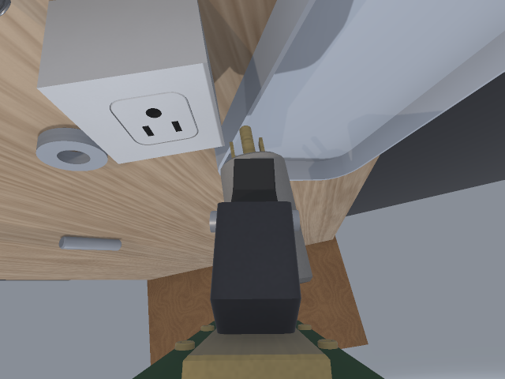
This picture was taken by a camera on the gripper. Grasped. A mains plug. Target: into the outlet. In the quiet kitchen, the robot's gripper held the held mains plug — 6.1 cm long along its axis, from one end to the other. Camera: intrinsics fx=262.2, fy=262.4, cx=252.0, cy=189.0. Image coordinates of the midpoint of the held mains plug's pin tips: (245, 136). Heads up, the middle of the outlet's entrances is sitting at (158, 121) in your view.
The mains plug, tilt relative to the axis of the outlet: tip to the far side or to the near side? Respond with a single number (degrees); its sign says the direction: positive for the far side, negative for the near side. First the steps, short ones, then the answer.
If it were straight, the mains plug would be seen about 58° from end-on
It's seen about 57° from end-on
Its rear end leans 58 - 57 = 1° to the near side, so its tip points to the far side
Answer: 1
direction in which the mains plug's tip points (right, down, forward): [-0.17, -0.91, 0.37]
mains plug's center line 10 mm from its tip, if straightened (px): (249, 157)
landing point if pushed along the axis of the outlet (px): (240, 110)
